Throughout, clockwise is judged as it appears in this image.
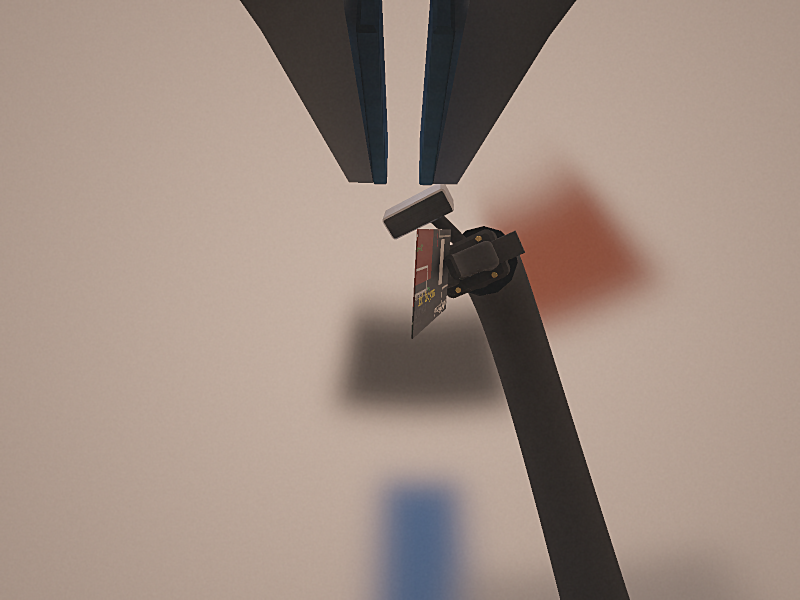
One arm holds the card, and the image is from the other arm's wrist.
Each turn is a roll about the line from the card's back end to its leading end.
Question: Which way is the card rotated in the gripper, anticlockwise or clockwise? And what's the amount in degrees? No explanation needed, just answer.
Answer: Clockwise, 28°
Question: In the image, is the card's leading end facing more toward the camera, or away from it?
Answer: Toward
